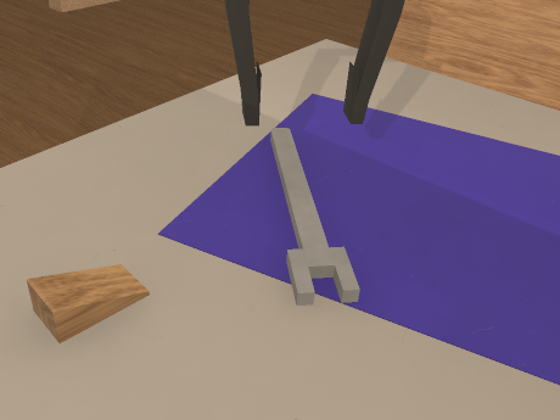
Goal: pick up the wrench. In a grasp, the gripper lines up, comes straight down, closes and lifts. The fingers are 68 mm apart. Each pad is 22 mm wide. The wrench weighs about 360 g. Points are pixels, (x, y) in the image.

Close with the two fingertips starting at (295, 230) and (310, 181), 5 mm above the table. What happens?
A finger hits the wrench on the way in.
